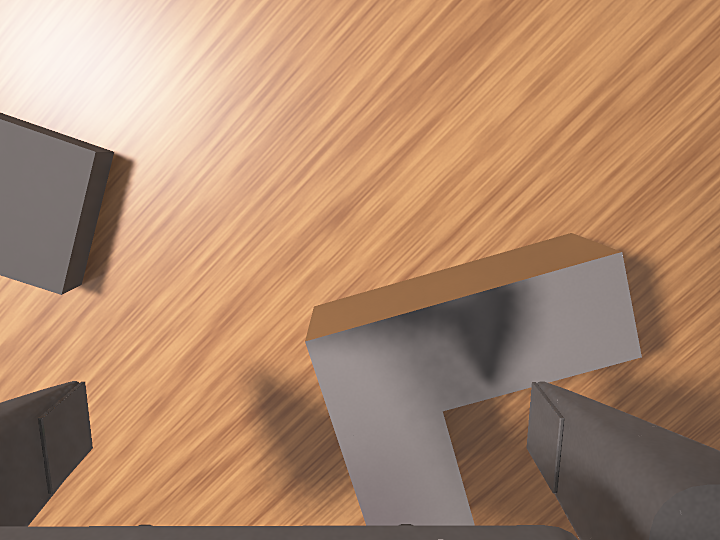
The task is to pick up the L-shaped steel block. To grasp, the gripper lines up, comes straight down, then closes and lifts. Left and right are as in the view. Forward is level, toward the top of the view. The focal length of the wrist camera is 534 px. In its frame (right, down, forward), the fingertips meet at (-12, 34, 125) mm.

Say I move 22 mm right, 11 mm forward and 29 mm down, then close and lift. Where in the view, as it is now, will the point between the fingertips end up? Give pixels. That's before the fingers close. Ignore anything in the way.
(396, 329)

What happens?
A finger hits the L-shaped steel block on the way in.

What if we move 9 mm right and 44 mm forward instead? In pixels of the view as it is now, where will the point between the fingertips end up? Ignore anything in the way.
(349, 229)

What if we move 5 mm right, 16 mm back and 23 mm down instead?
(335, 427)

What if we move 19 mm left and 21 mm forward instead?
(226, 331)

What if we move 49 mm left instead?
(102, 416)

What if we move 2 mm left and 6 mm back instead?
(301, 437)

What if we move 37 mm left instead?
(150, 416)

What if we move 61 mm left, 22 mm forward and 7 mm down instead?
(54, 318)
